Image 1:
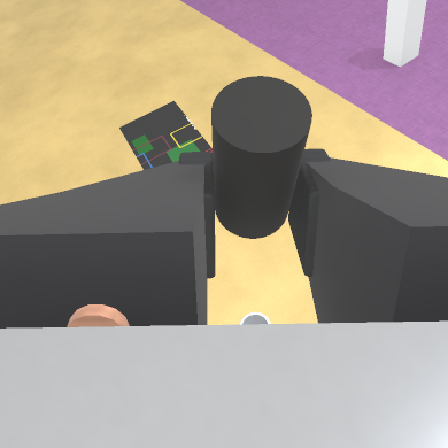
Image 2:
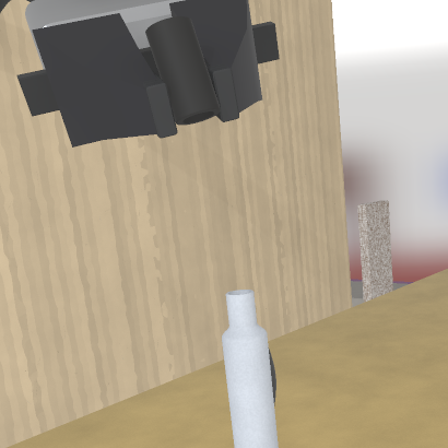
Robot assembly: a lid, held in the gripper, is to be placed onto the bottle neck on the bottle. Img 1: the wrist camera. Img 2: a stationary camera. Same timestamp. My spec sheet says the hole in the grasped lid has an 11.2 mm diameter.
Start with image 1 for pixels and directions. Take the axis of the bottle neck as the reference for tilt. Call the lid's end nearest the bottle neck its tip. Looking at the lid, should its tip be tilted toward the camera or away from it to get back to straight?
toward
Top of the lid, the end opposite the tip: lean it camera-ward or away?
Away
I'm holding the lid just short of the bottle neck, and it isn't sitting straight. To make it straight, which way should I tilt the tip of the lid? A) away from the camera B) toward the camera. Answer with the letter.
B
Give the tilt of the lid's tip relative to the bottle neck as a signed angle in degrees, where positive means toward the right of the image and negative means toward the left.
-9°
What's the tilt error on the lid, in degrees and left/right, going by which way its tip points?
9° left
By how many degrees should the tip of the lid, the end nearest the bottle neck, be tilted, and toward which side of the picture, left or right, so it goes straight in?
9° to the right
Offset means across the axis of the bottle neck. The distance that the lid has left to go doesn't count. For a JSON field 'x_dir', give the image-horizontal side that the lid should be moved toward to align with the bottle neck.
left
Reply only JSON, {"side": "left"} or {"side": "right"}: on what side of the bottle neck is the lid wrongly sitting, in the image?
{"side": "right"}
